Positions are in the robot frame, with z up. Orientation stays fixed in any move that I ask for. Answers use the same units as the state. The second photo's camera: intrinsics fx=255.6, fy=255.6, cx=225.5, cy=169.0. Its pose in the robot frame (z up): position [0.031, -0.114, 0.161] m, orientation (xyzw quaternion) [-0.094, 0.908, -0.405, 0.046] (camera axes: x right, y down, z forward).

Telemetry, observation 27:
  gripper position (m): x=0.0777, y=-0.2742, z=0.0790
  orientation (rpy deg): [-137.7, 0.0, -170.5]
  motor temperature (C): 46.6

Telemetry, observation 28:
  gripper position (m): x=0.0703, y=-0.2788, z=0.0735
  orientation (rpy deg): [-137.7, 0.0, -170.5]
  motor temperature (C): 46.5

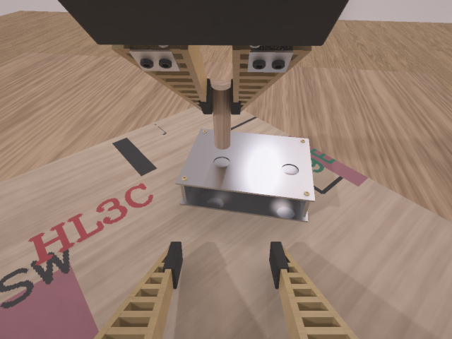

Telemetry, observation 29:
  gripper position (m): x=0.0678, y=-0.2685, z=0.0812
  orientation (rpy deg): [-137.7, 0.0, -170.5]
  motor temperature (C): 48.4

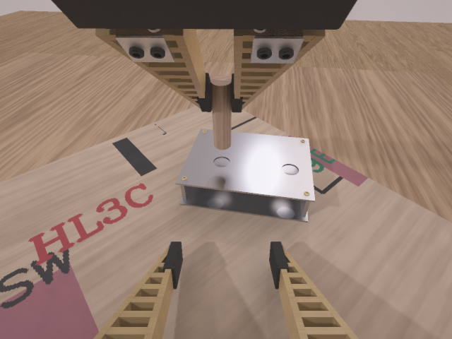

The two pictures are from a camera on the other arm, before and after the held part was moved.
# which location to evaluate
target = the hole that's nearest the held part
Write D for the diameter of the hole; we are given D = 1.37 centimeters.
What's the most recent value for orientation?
[-137.7, 0.0, -170.5]
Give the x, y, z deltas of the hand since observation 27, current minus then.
x=-0.0099, y=0.0057, z=0.0022
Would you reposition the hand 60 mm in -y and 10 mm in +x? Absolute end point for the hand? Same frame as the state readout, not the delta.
x=0.0778, y=-0.3285, z=0.0812
